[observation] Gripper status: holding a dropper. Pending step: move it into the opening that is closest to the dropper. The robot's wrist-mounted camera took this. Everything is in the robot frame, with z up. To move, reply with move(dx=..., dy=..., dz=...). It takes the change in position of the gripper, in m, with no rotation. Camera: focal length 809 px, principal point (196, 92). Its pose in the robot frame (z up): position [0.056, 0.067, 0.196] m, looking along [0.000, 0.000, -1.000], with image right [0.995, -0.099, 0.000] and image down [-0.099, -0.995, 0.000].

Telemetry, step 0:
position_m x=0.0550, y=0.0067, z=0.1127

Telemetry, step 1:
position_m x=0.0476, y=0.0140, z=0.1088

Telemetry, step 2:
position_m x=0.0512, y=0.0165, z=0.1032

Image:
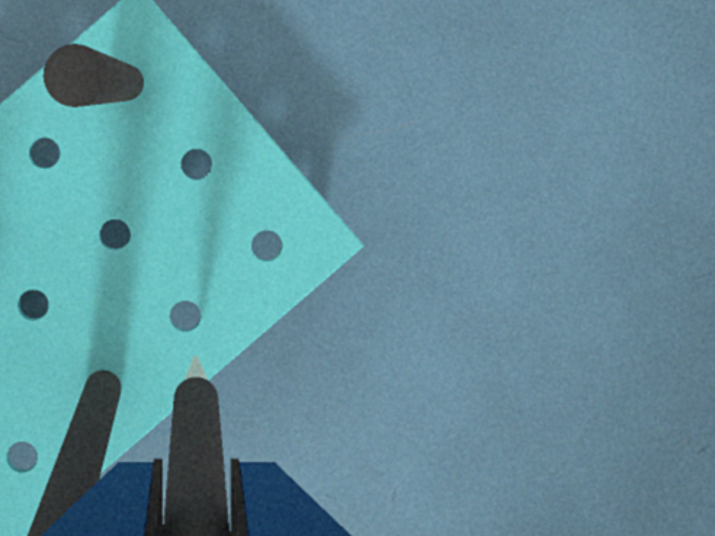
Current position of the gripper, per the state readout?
x=0.0512, y=0.0165, z=0.1032
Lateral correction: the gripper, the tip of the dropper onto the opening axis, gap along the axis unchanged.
move(dx=-0.0015, dy=0.0072, dz=0.0000)
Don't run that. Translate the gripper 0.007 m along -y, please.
move(dx=0.0000, dy=-0.0070, dz=0.0000)
